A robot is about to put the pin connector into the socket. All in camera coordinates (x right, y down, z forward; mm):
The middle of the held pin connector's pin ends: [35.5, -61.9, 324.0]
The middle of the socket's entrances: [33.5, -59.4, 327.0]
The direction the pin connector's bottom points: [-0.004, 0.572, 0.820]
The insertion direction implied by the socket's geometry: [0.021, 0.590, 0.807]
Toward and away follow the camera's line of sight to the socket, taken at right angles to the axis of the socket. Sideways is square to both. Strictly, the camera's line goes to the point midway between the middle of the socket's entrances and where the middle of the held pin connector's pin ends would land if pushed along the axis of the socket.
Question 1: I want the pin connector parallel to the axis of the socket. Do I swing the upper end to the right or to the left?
left
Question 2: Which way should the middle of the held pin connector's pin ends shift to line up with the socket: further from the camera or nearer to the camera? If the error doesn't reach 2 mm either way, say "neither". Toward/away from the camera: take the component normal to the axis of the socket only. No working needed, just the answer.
neither
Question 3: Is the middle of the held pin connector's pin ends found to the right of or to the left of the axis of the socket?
right
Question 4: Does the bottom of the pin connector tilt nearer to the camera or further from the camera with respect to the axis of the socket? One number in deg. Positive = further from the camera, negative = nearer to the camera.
1
